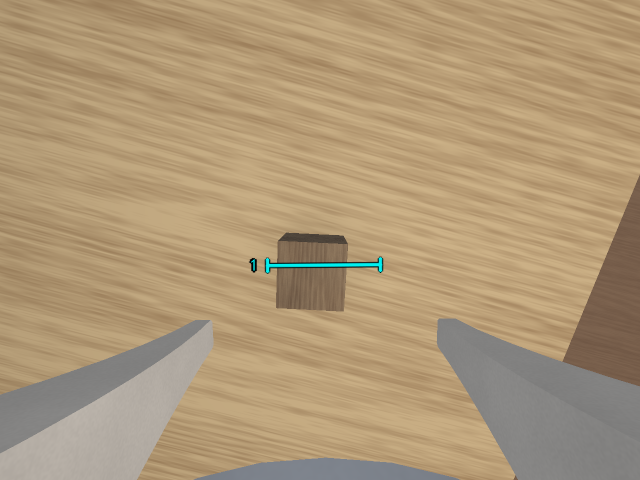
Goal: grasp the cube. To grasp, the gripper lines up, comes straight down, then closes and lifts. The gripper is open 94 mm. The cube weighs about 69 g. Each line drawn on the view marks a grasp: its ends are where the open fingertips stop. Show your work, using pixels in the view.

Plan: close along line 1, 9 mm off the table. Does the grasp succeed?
Open fingertips: (267, 265) and (380, 264)
Way in: clear.
The fingers overlap it by 40 mm from their tips.
Width at the pads: 48 mm
Once gripped, the pads press on it head-on.
Weight: about 69 g
Center of mass: (312, 268), 1 mm horizontally from the middle of where it's gripped
The pads can hold that.
Answer: Yes.
